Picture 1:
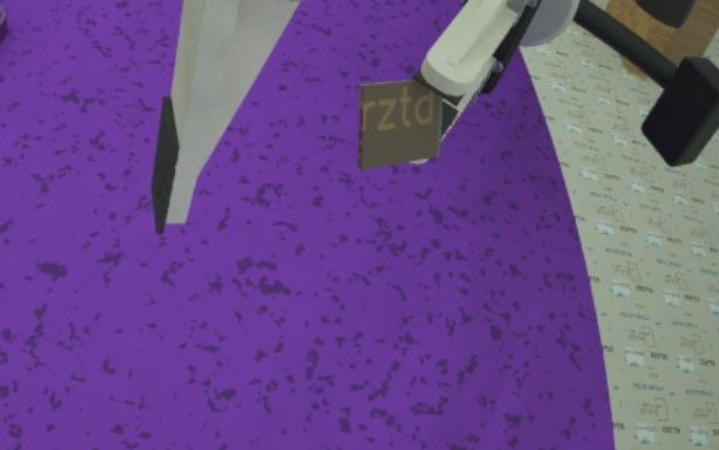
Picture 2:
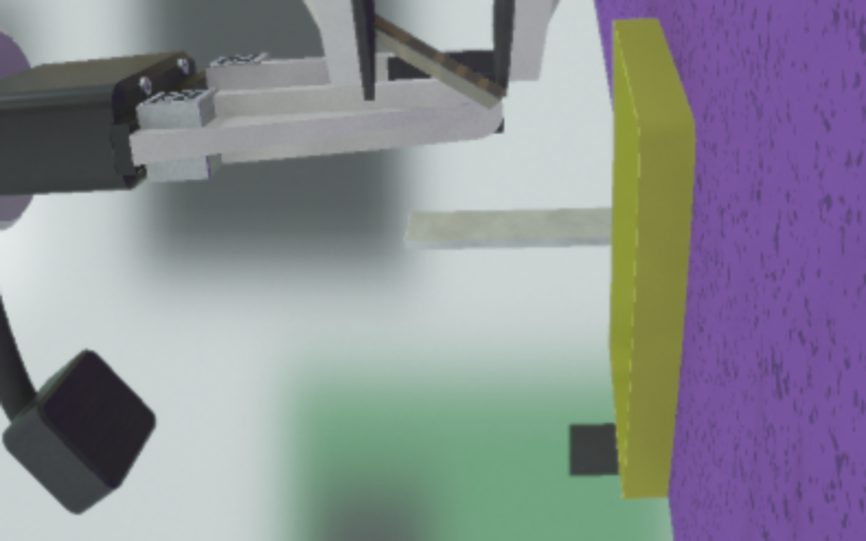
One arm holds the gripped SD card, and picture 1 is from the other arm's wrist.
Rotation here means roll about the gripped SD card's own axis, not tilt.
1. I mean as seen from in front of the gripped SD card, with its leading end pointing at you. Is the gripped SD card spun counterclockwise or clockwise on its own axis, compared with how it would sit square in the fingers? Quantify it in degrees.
counterclockwise, 31 degrees
